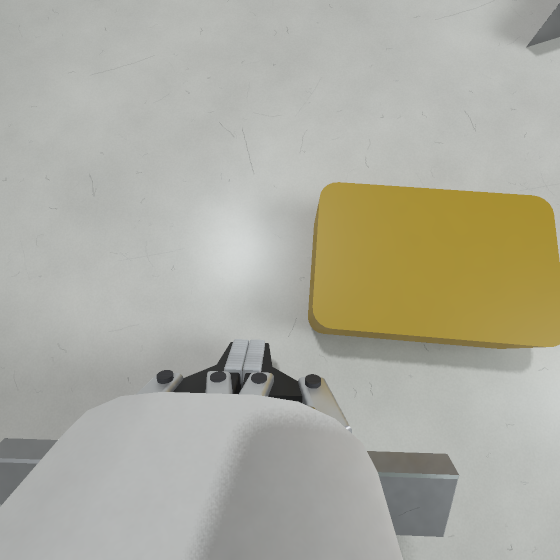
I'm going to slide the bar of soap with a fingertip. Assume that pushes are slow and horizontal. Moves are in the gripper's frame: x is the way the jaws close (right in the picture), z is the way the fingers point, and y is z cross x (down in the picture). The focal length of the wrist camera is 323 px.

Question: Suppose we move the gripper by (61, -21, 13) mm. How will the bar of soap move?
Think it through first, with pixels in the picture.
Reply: The push goes from (249, 357) to (414, 295).
In the picture, it goes mostly right.
The center of mass is at (422, 268).
The push's line passes below the center of mass.
Pushing right, below the center of mass, turns it counterclockwise.
Answer: It slides, and turns counterclockwise by about 10° (seen from above).
